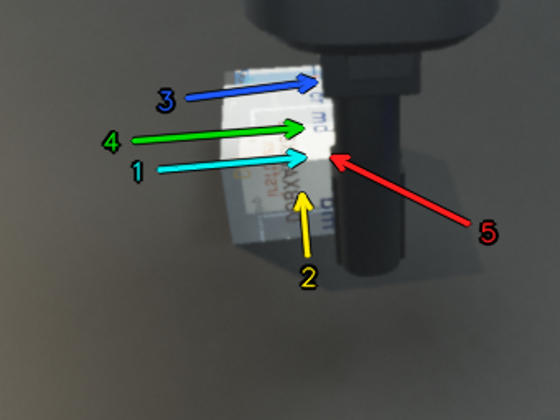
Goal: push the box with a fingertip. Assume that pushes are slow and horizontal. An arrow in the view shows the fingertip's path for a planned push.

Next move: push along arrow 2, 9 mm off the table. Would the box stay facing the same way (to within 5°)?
Yes.
